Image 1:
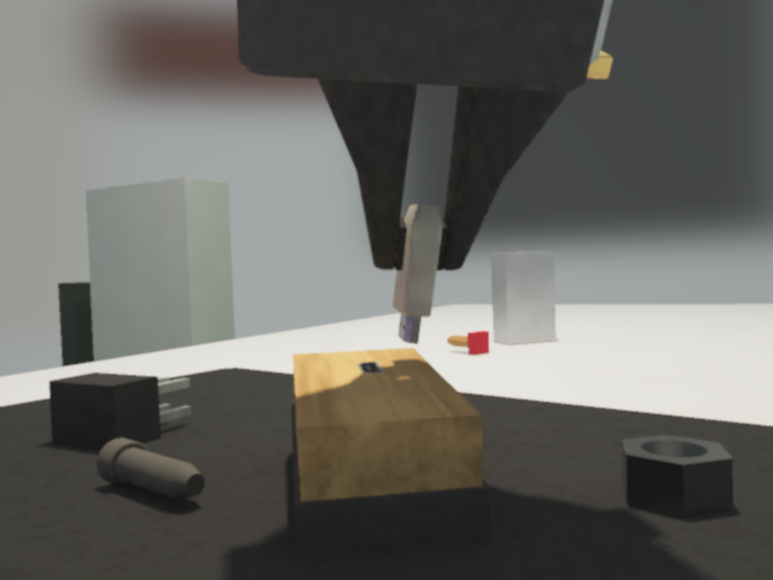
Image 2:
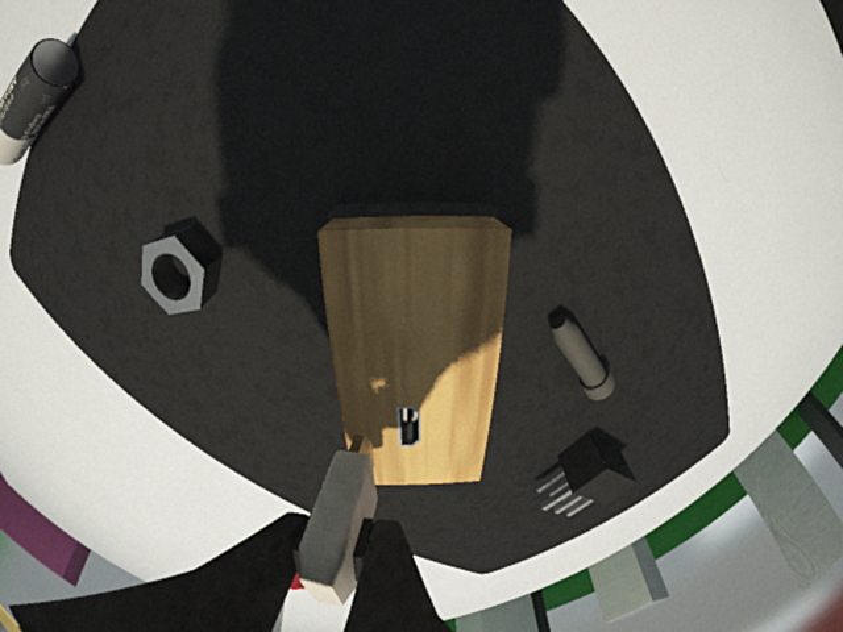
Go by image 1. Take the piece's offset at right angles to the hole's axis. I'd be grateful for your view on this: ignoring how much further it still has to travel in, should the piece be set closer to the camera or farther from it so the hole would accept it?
closer
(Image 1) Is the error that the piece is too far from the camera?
Yes
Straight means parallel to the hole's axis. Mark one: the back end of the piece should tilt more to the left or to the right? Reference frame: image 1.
left
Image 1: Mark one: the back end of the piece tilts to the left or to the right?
right
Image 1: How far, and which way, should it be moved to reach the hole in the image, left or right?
12 mm left
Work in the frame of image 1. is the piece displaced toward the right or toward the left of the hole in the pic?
toward the right
